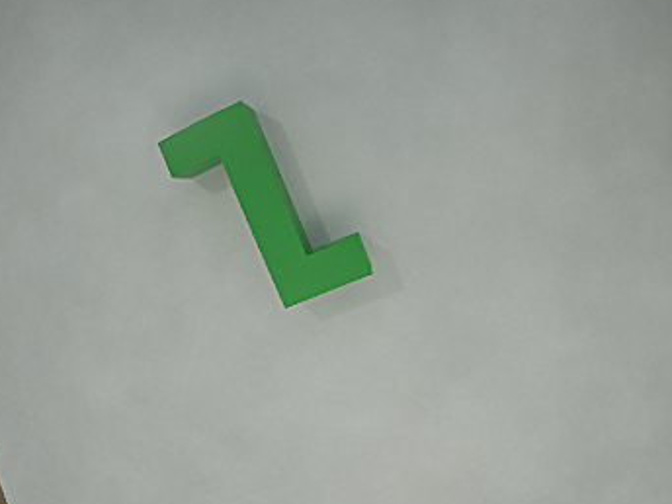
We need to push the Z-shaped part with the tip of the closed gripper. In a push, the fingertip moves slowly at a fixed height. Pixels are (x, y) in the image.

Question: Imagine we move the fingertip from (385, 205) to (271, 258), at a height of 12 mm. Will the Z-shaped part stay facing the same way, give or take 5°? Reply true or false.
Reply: false
